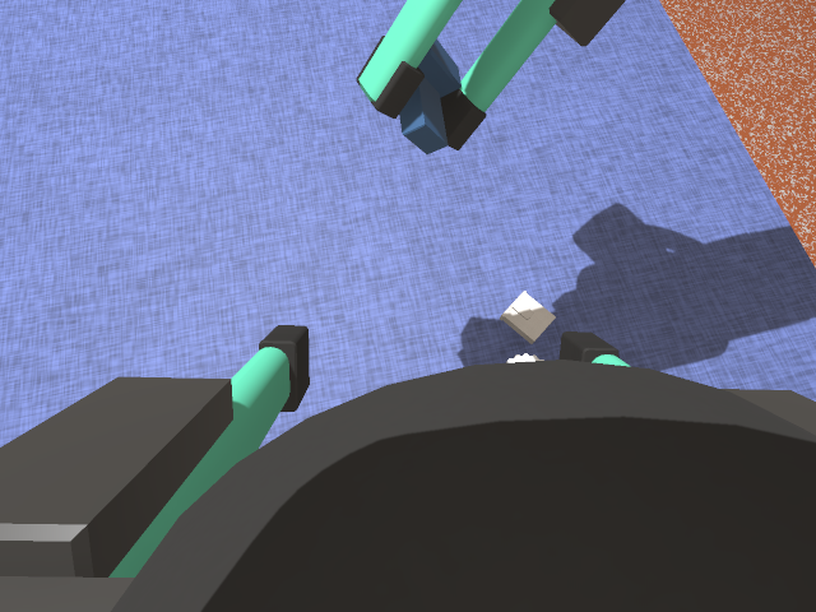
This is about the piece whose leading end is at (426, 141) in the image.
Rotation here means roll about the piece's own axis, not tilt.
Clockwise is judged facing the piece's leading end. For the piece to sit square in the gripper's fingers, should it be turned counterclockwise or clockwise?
Counterclockwise
